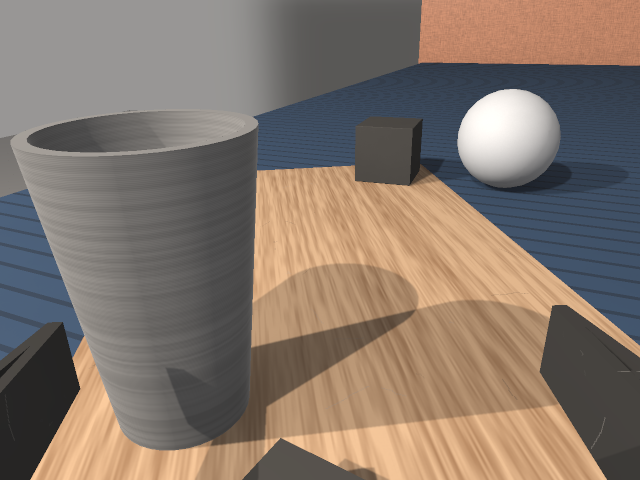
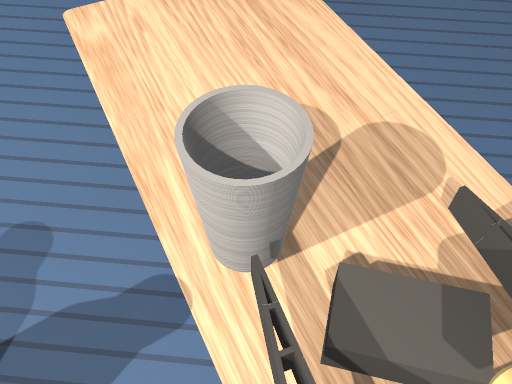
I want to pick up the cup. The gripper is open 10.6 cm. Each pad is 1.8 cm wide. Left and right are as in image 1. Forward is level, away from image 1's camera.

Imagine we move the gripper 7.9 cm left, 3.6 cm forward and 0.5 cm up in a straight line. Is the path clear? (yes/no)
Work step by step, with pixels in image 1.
Path of the gripper's tip: (311, 347) to (37, 261)
Height above the table: 5.1 cm to 5.6 cm
After 7.8 cm, a finger hits the cup at (247, 233).
Answer: no
